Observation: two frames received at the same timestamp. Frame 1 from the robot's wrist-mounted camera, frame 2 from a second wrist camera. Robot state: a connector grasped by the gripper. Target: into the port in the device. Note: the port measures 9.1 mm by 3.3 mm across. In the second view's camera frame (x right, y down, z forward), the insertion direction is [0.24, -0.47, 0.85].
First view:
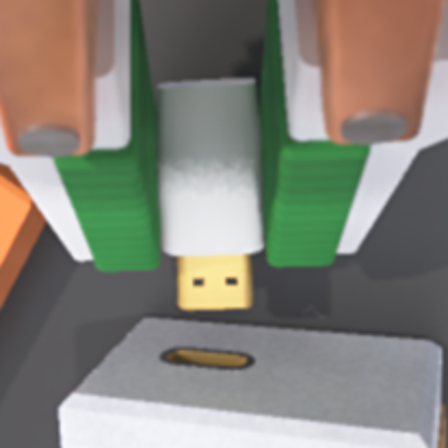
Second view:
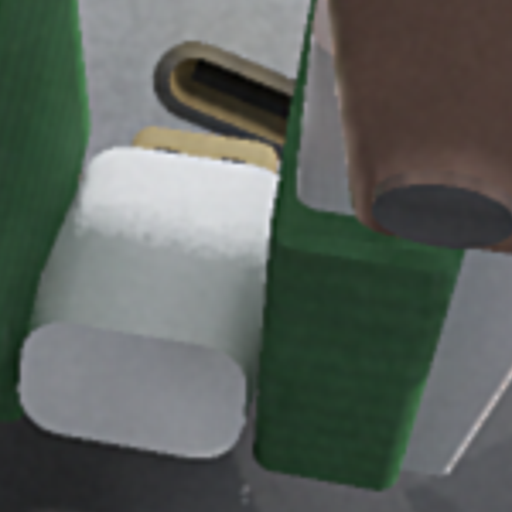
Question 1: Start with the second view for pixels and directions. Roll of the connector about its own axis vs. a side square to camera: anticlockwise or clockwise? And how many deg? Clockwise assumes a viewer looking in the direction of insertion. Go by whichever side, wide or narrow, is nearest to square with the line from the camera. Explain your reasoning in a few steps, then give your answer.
Across its tip, its midline runs from (134, 141) to (277, 163)
Square to the camera, that would run from (136, 131) to (274, 173)
So it's rolled about 9° anticlockwise
Final answer: Anticlockwise, 9°
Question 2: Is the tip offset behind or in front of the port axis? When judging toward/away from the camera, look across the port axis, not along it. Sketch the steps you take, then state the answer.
The second view: tip at (205, 152), port at (242, 101)
The first view: tip at (216, 306), port at (206, 358)
Let g be the gap along the axis, d the offset away from the second view's camera, and s the offset to the right in the second view
s ≈ -1.2 mm
In the second view it looks 3.3 mm out along the axis: 0.43 g + 0.9 d + 0.01 s = 3.3
In the first view it looks 5.8 mm out along the axis: 0.92 g + 0.39 d + 0.07 s = 5.8
Solving: g = 6.1 mm, d = 0.8 mm
Final answer: Behind
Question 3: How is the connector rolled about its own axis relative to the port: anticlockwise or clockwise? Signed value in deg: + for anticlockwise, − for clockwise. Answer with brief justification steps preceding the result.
Across its tip, its midline runs from (134, 141) to (277, 163)
Matched to the port, that would run from (138, 124) to (271, 180)
So it's rolled about 16° anticlockwise
Final answer: +16
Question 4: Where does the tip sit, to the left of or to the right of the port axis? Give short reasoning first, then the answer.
Tip at (205, 152), port at (242, 101)
Gap along the axis ≈ 6.0 mm
Pushed straight in, it lands at (219, 108)
Its miss has a component of 20.1 px to the left
Scale that way ≈ 16.97 px/mm
Offset = 20.1 / 16.97 = 1.2 mm
Final answer: Left
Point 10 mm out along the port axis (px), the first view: (202, 274)
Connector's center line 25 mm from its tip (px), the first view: (205, 84)
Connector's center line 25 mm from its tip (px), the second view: (131, 388)
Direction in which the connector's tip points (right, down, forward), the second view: [0.24, -0.47, 0.85]
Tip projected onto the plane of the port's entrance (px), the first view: (218, 356)
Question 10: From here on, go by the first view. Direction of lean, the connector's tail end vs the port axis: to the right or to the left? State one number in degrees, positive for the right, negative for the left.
0
